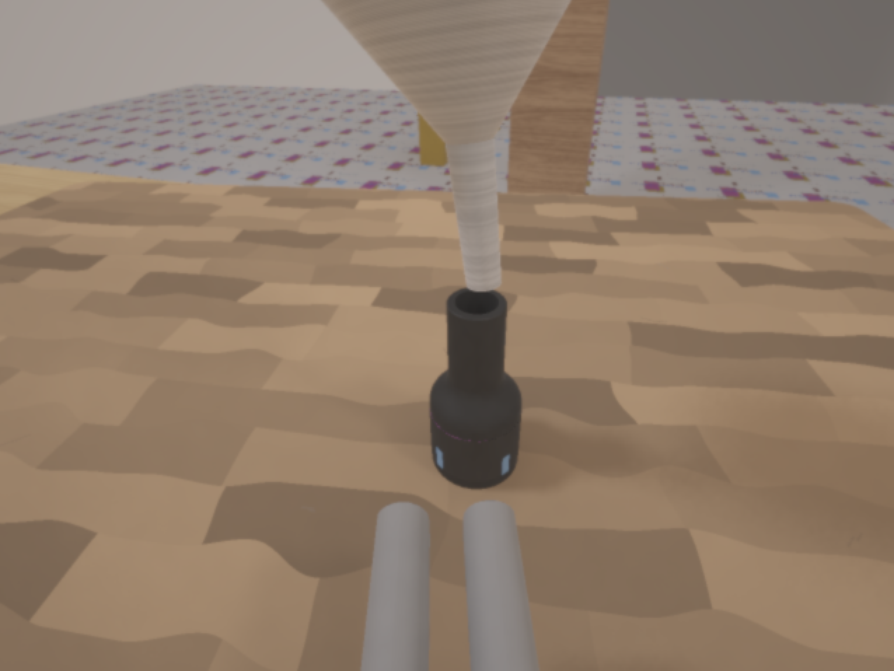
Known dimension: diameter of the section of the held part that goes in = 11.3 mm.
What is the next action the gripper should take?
Swing the held part's top 6° right and 6° towards the camera, pivoting on its leading end. Move the held part 2 mm left and 9 mm away from the camera. Then push it straight in.
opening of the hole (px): (476, 301)
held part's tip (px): (483, 283)
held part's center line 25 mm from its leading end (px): (474, 189)
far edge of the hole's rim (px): (477, 290)
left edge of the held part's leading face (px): (466, 284)
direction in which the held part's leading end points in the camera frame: [0.12, 0.92, 0.38]
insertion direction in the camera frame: [0.03, 0.88, 0.48]
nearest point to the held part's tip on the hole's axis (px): (477, 267)
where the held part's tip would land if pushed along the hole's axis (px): (483, 319)
